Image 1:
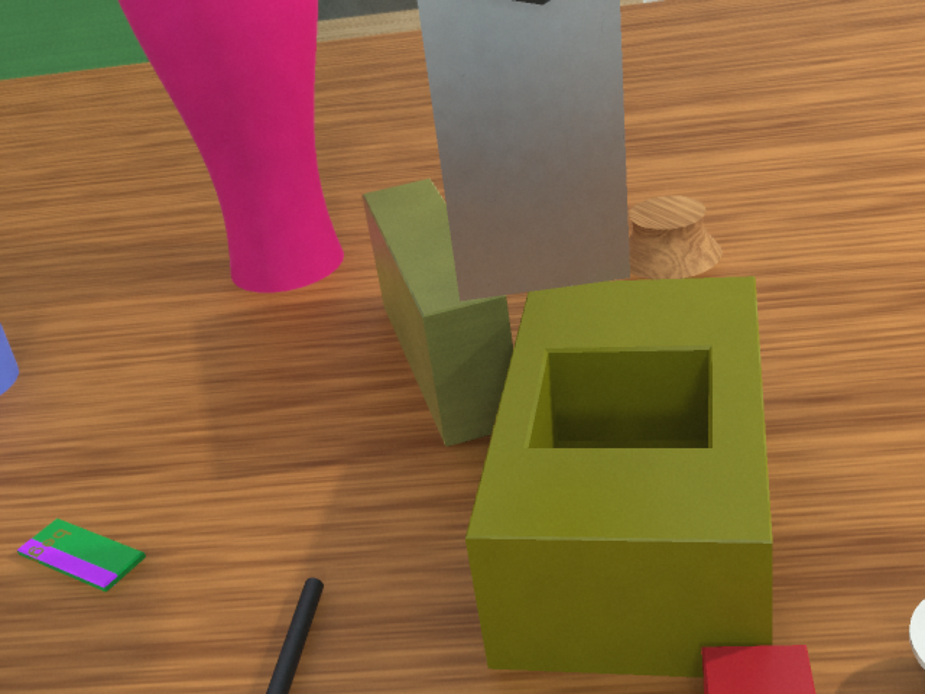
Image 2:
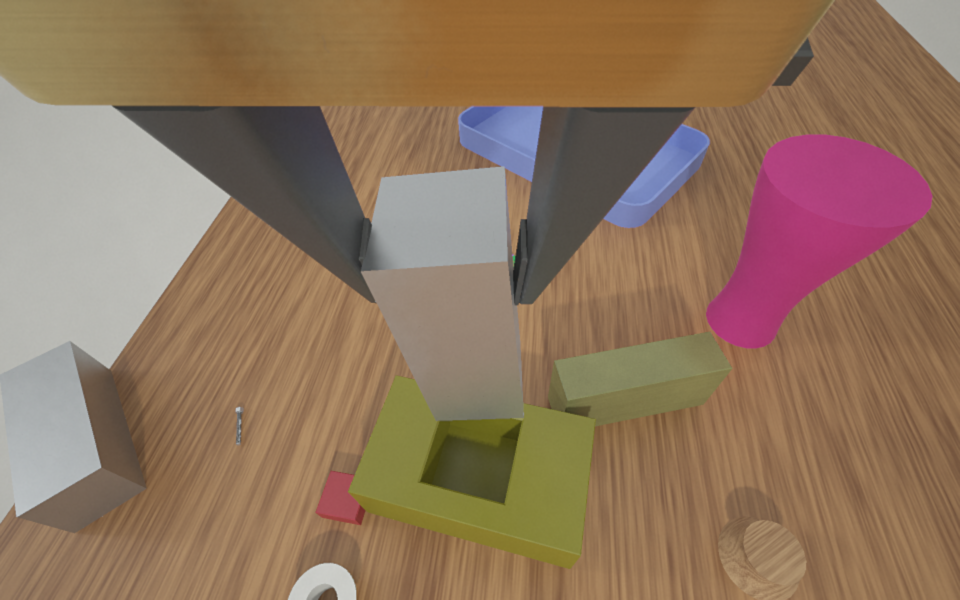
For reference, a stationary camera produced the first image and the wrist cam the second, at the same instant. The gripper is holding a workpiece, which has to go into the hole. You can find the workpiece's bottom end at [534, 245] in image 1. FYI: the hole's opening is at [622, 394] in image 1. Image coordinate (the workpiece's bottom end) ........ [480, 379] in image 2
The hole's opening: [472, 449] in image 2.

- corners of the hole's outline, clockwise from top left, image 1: [547, 350], [708, 347], [708, 445], [527, 446]

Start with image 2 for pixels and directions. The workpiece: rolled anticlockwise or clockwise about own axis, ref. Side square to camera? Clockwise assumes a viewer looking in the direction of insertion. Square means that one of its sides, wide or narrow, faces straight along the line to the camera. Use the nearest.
clockwise

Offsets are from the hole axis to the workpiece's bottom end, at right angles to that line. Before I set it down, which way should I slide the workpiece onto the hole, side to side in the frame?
Left

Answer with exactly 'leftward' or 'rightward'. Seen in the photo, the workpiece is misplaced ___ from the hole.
rightward
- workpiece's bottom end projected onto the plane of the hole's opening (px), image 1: [551, 393]
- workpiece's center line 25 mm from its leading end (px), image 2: [473, 353]
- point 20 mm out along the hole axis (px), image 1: [617, 332]
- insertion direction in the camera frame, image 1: [0.14, 0.84, 0.52]

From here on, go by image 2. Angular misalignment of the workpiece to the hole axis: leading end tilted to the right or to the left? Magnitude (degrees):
5° right

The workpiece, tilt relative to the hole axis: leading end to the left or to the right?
right

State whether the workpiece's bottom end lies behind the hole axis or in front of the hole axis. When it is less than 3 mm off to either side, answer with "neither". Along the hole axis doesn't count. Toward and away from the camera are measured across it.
behind
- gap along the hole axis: 4.64 cm

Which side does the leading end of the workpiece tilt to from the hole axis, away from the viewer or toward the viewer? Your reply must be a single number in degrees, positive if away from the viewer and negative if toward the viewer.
0
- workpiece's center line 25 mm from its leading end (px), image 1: [526, 158]

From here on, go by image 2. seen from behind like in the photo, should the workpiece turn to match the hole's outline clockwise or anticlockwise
clockwise

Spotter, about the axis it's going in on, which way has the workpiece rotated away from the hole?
Counterclockwise
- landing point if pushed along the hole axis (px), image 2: [483, 417]
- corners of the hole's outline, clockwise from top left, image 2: [445, 402], [522, 419], [504, 503], [419, 481]
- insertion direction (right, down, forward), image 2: [0.04, 0.61, 0.79]
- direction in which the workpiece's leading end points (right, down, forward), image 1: [0.12, 0.80, 0.59]
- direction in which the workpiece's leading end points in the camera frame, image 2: [0.12, 0.60, 0.79]

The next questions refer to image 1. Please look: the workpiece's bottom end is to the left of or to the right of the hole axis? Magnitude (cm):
1.92 cm left

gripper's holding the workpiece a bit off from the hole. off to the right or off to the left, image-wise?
to the left
